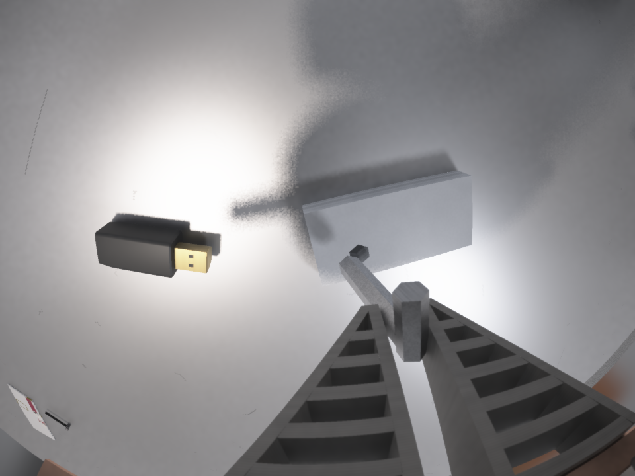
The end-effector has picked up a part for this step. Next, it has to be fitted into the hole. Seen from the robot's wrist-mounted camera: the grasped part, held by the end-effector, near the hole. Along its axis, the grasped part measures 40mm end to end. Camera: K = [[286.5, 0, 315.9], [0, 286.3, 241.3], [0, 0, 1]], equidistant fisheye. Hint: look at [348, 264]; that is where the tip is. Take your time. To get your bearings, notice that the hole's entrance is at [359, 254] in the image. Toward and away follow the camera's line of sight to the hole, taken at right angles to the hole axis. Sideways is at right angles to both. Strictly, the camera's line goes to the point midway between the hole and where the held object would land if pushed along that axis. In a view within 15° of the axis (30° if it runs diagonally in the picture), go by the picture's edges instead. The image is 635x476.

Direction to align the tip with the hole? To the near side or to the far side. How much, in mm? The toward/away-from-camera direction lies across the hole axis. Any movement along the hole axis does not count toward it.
3.7 mm to the far side

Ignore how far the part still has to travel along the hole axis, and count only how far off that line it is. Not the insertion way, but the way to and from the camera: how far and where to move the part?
3.7 mm farther from the camera

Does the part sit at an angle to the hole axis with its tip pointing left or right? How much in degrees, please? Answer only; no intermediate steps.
9° left
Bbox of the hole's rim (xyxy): [349, 244, 369, 263]
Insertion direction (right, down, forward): [-0.11, -0.41, 0.91]
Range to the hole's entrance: 9.7 cm
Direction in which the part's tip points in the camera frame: [-0.26, -0.36, 0.90]
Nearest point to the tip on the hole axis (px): [366, 267]
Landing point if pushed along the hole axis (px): [342, 251]
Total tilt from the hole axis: 9°
